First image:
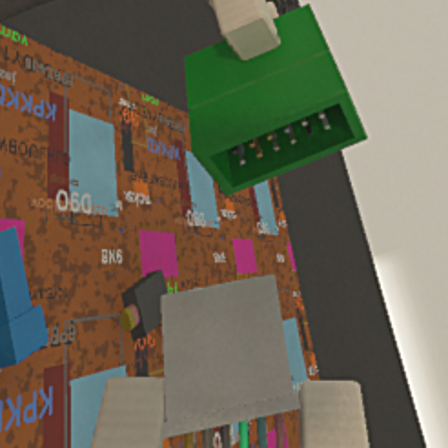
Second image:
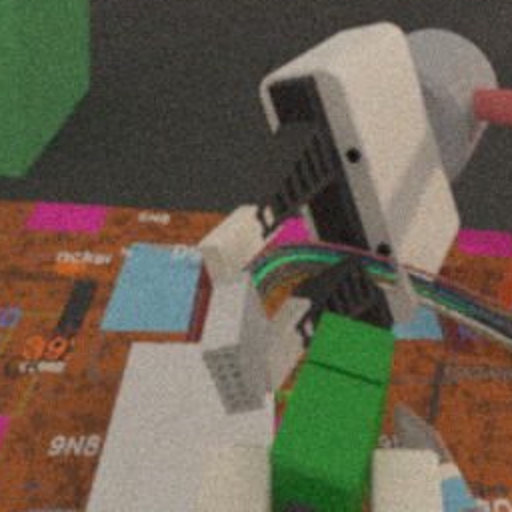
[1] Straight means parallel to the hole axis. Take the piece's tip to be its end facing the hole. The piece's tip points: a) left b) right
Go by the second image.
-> b
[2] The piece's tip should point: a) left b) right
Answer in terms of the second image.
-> a
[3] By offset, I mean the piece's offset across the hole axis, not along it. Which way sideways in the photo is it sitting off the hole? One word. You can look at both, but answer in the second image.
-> left
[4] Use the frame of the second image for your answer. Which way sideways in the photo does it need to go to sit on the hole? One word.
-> right
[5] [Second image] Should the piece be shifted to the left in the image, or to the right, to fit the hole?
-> It should be shifted to the right.
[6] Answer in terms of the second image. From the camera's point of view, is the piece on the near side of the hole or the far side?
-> The far side.
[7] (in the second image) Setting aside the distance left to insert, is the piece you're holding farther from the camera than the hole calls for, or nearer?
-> Farther
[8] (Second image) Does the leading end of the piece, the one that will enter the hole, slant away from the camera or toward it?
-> toward
